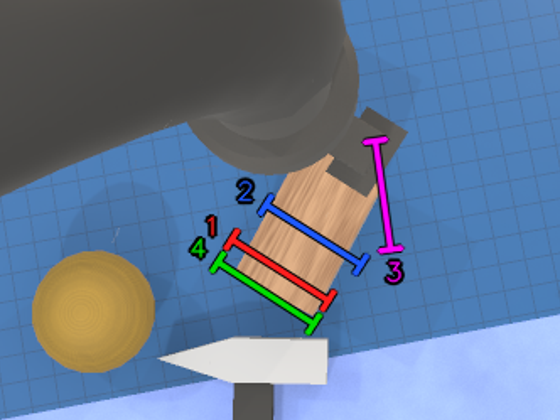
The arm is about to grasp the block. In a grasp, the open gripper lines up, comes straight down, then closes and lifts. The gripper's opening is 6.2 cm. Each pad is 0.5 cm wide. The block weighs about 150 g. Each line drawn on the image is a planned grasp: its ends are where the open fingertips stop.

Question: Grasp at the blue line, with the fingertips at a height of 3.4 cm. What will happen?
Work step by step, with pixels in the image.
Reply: Open fingertips: (265, 204) and (361, 264)
Way in: clear.
The fingers overlap it by 3.6 cm from their tips.
Width at the pads: 4.7 cm
Once gripped, the pads press on it head-on.
Weight: about 150 g
Center of mass: (311, 230), 0.2 cm horizontally from the middle of where it's gripped
The pads can hold that.
Answer: It's held firmly, and lifts cleanly.
